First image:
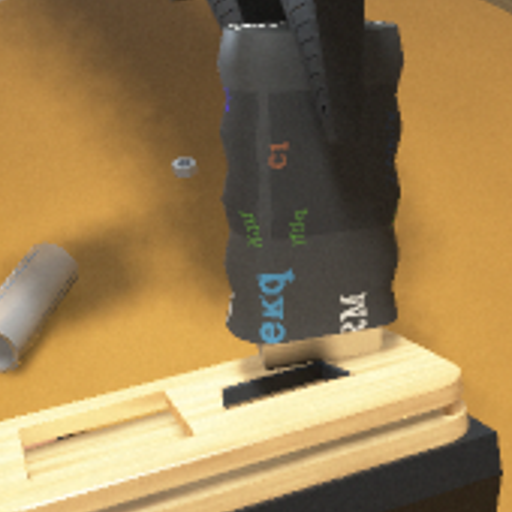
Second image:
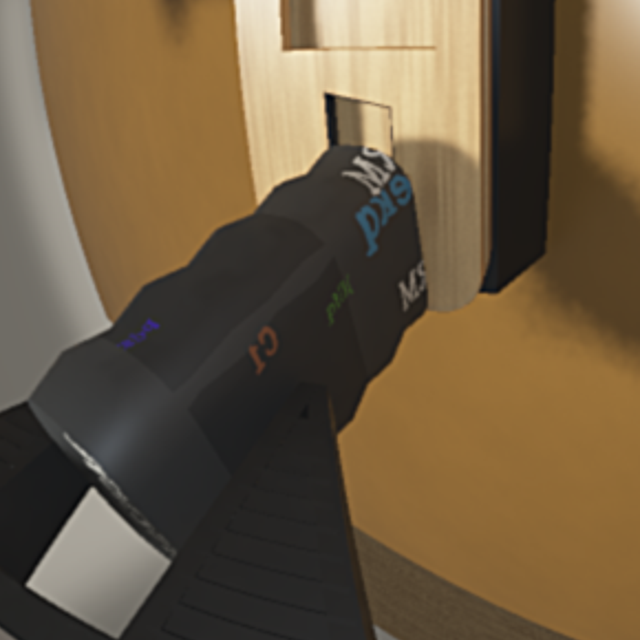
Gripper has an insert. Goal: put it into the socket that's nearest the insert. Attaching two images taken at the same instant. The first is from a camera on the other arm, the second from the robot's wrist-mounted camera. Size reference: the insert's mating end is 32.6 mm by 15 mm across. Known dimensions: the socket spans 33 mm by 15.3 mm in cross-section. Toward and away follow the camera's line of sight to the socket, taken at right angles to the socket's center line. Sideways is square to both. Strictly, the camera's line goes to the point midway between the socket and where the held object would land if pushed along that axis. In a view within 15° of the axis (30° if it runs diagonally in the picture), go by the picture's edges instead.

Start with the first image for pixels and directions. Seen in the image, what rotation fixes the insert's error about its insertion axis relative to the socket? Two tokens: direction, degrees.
clockwise 2

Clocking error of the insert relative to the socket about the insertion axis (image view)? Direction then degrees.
CCW 2 deg

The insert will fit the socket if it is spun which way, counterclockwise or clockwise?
clockwise

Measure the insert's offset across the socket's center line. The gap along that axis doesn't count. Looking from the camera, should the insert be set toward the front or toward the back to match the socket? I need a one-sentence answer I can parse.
It should be set toward the front.

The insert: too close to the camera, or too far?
Too far

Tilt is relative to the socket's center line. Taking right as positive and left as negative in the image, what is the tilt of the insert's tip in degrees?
-8°

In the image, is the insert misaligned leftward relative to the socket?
No

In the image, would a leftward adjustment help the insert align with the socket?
Yes

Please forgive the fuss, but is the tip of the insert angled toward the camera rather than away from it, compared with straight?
No
